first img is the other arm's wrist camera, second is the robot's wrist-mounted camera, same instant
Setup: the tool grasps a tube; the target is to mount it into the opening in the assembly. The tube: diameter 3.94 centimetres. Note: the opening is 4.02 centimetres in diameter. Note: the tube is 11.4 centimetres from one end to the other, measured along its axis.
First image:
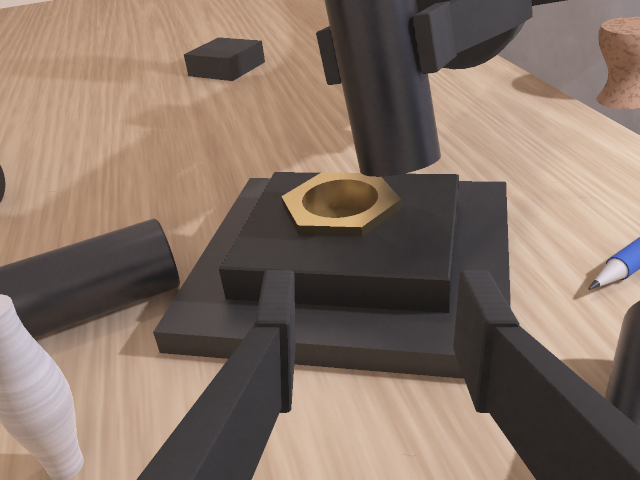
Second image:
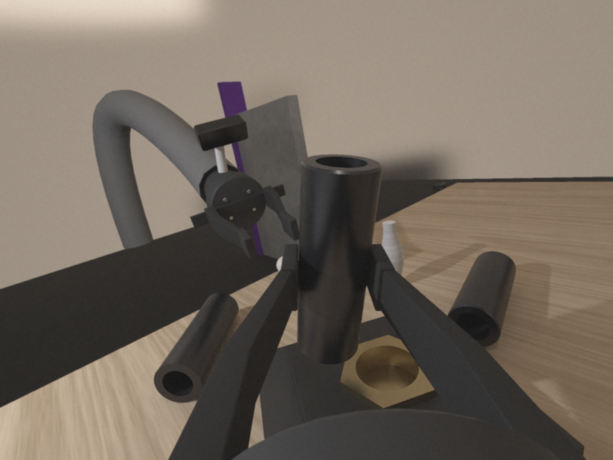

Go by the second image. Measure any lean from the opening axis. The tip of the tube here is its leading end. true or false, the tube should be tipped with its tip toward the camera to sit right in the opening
true
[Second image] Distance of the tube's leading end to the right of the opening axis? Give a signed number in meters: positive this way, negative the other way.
-0.0348
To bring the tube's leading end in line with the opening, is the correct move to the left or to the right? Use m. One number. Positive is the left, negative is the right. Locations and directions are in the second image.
-0.0348
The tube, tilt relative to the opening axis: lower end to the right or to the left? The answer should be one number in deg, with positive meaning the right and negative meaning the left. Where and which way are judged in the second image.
-12
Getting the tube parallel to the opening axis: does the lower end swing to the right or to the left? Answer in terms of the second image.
Right
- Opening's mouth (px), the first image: [340, 197]
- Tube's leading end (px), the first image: [400, 162]
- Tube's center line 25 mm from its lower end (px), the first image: [390, 111]
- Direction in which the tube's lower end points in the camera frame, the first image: [0.22, 0.91, 0.35]
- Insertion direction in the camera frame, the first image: [0.10, 0.83, 0.55]
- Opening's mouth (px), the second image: [386, 366]
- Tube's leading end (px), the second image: [327, 339]
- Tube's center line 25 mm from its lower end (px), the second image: [330, 308]
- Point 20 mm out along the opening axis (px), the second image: [383, 340]
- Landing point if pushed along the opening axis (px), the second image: [333, 371]
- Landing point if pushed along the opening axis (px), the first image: [401, 208]
